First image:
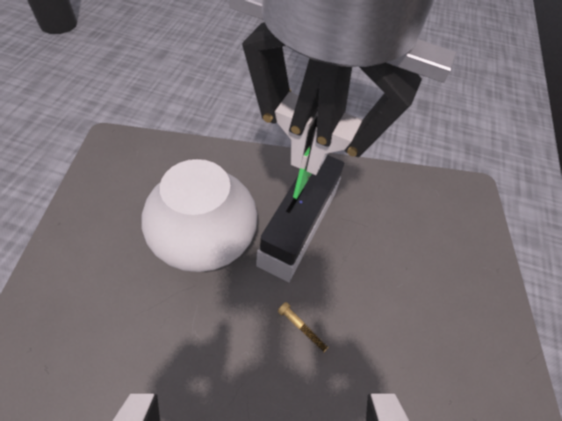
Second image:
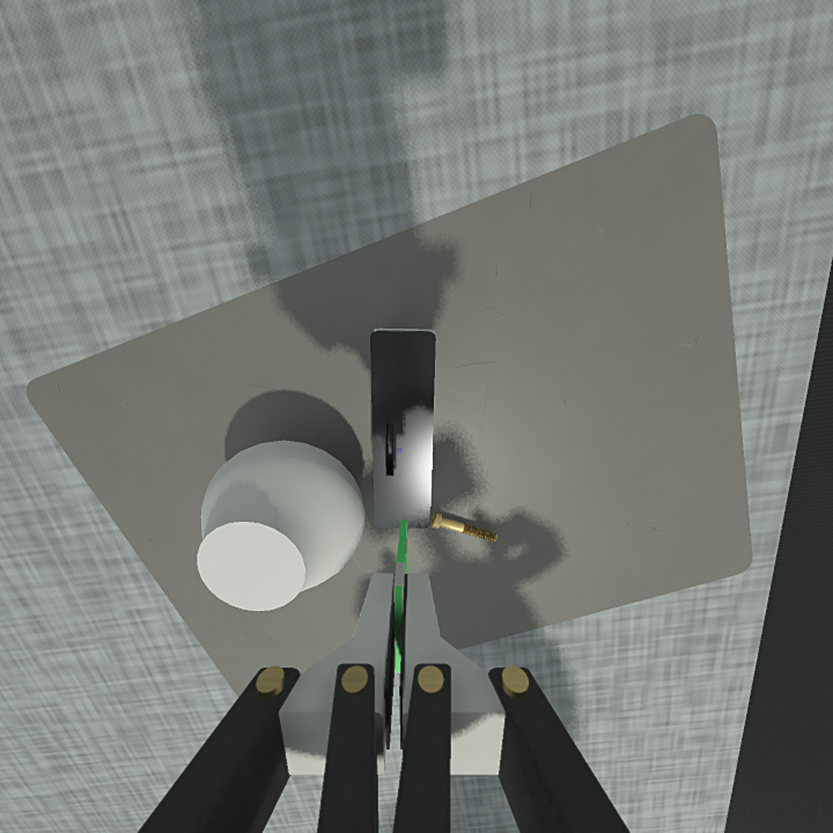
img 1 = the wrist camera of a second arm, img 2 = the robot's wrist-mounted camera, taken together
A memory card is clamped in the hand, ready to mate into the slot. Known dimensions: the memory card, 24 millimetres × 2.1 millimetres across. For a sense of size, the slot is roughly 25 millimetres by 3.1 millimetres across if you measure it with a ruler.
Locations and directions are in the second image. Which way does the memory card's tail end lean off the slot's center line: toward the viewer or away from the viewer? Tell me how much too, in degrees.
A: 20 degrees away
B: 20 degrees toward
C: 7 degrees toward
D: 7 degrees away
C

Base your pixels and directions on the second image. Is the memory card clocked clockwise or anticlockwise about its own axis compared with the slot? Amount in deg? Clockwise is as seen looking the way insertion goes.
anticlockwise, 1 degree

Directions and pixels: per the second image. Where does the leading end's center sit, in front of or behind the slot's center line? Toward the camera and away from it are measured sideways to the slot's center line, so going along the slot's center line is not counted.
behind

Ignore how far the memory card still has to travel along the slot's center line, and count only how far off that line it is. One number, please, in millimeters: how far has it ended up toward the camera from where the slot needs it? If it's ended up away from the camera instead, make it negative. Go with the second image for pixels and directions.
-18.1 mm
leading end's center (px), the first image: (302, 185)
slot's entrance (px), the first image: (295, 199)
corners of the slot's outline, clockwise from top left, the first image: (300, 186), (304, 188), (289, 213), (285, 211)
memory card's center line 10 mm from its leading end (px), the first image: (305, 173)
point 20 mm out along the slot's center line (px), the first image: (298, 182)
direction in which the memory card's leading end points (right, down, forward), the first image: [-0.14, 0.64, 0.76]
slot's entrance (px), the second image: (389, 450)
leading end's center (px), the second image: (404, 553)
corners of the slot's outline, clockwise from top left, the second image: (385, 423), (392, 423), (393, 475), (386, 475)
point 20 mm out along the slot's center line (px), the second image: (385, 469)
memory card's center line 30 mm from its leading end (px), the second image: (399, 623)
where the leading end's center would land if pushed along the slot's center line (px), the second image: (407, 488)
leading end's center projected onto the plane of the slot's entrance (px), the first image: (294, 224)
